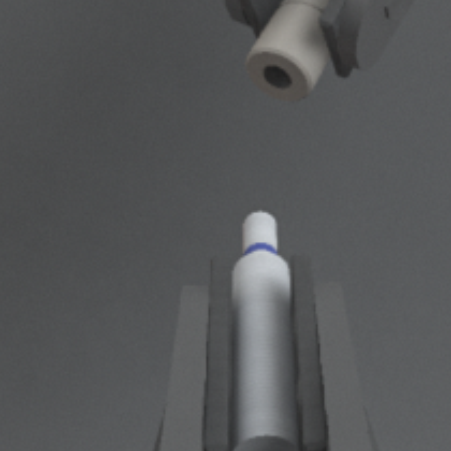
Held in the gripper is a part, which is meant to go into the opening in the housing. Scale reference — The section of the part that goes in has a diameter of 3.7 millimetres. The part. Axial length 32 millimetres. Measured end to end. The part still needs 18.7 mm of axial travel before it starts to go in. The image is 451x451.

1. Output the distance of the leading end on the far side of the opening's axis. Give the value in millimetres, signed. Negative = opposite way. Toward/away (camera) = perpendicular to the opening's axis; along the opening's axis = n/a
1.6
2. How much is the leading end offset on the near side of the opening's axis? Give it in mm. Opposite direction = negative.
-1.6
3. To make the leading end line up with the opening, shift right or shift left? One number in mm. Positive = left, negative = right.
7.0
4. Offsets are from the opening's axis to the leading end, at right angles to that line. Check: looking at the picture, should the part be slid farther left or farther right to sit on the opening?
Farther left
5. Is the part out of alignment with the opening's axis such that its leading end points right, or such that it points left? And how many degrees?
left, 18°
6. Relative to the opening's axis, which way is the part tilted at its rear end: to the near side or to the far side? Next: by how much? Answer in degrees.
near side, 25°
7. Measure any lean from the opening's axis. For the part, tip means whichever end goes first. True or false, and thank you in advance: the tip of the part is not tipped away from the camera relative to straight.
False
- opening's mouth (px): (277, 77)
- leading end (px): (260, 224)
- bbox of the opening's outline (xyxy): [262, 65, 291, 88]
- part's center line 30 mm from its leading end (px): (265, 443)
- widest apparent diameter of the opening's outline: 32 px
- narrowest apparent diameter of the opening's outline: 20 px
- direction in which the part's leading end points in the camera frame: [-0.03, -0.46, 0.89]
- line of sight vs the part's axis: 39°
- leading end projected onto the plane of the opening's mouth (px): (320, 111)
